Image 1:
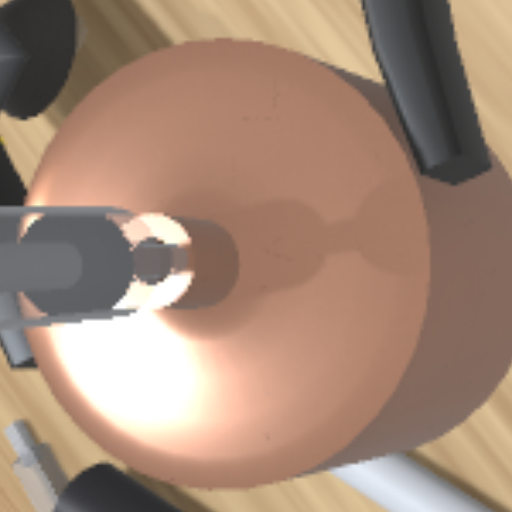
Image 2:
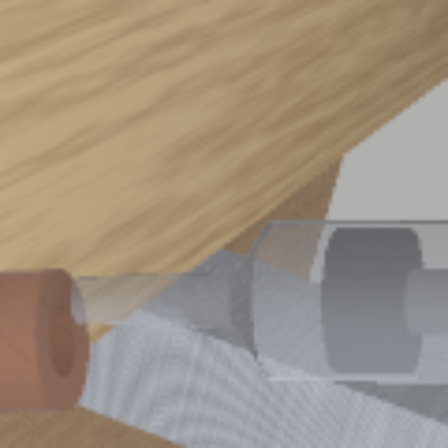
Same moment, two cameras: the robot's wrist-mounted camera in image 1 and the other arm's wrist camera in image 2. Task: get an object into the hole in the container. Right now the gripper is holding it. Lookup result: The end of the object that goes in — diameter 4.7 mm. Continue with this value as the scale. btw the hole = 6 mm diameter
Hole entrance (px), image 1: (151, 261)
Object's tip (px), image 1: (174, 259)
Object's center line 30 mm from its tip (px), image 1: (51, 265)
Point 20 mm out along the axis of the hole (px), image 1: (75, 256)
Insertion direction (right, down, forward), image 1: [0.31, -0.01, 0.95]
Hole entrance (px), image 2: (62, 340)
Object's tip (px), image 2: (78, 299)
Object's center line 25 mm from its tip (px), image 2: (375, 301)
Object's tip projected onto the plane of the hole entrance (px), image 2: (67, 300)
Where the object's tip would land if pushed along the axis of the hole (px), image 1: (177, 259)

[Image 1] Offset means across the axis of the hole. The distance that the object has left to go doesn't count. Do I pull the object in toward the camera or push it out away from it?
Push it out away from the camera, 3.6 mm.

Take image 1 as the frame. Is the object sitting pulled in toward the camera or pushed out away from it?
Pulled in toward the camera, 3.6 mm.

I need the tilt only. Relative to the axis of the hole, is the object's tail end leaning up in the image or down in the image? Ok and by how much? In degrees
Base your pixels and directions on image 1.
Down, 3°

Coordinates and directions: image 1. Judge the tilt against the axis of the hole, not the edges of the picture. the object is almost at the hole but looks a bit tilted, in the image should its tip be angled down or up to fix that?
its tip should be angled down.

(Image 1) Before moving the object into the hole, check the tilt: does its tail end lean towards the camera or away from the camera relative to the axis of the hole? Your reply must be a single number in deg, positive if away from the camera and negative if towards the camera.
1

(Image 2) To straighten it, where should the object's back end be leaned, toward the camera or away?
It should be leaned toward the camera.

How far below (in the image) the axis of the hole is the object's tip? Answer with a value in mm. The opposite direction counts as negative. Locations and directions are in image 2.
-3.3
